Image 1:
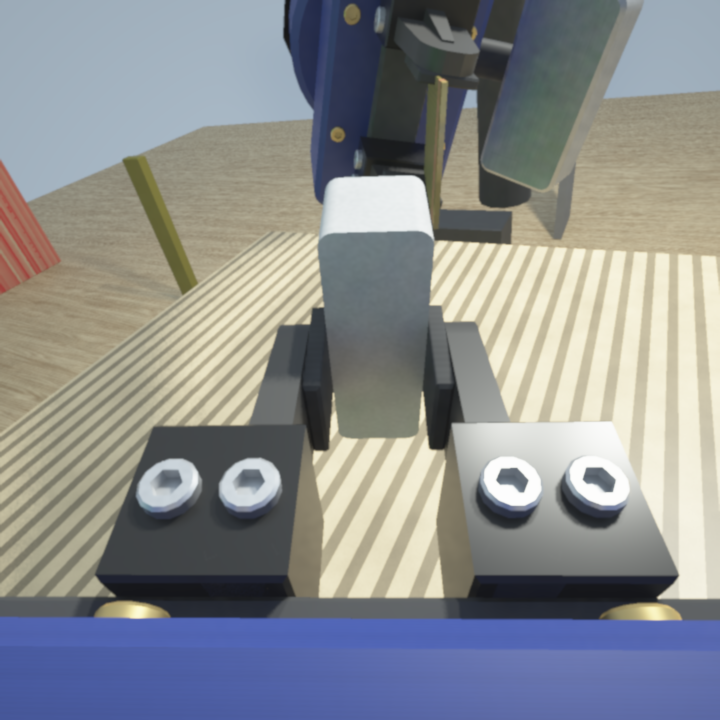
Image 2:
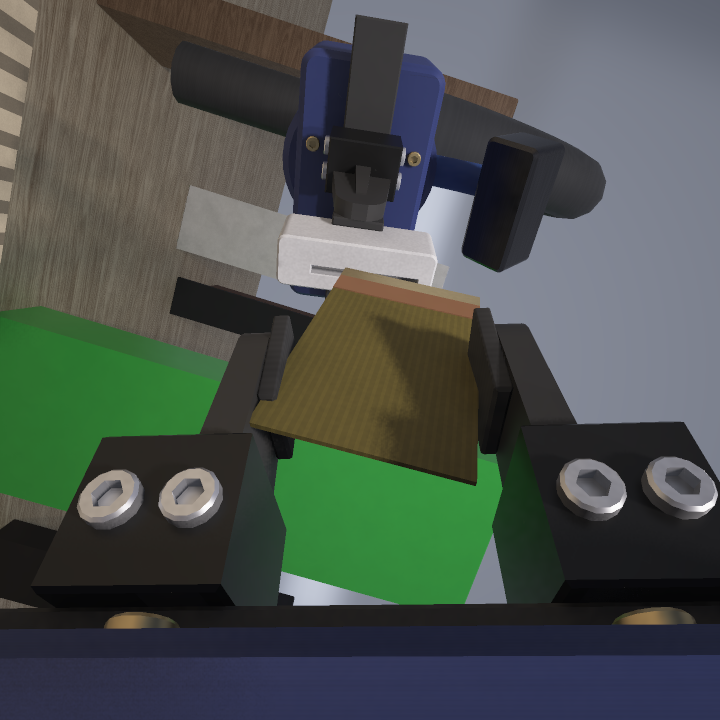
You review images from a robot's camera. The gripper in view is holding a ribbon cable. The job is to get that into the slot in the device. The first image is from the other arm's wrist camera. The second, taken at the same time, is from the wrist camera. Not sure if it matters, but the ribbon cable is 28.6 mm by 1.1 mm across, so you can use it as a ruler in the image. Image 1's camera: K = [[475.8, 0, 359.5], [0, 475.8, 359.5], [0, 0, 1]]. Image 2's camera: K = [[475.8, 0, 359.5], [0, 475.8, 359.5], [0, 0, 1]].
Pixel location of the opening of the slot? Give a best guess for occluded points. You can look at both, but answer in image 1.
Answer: x=367, y=282
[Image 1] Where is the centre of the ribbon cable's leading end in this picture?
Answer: x=440, y=161
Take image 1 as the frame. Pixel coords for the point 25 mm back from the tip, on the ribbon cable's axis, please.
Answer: x=432, y=141
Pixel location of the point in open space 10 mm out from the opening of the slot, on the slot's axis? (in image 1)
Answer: x=367, y=251
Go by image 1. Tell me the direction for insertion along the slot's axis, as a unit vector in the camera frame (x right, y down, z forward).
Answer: [-0.01, 0.71, -0.70]
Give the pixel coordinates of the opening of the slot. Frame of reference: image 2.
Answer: x=364, y=276
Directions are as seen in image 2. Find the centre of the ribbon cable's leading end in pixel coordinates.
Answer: x=411, y=284
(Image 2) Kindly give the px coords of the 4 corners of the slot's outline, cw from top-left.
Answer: x=311, y=265, x=417, y=280, x=416, y=287, x=310, y=273
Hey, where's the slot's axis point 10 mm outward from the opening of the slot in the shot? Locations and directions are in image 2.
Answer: x=363, y=294
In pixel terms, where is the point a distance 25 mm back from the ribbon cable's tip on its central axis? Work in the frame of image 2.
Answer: x=392, y=344
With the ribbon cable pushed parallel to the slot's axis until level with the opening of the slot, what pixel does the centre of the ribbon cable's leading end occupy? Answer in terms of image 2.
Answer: x=403, y=228
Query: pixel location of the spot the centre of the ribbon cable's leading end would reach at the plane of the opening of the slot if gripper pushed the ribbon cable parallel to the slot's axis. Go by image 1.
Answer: x=459, y=239
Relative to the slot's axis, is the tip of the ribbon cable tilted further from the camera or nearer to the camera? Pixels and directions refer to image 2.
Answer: further
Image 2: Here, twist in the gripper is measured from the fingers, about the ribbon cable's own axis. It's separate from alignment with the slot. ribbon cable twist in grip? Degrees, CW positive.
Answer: +11°
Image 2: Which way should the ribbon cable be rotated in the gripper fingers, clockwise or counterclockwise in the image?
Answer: Counterclockwise
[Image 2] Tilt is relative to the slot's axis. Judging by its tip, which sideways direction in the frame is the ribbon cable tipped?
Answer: Right
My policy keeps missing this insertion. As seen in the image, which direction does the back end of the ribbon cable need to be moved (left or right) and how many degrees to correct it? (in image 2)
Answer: Right, 11 degrees
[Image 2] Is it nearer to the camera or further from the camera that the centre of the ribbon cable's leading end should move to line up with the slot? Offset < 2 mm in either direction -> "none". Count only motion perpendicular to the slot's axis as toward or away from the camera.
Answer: further
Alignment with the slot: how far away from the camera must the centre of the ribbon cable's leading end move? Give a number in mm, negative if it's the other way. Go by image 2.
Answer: +13.1
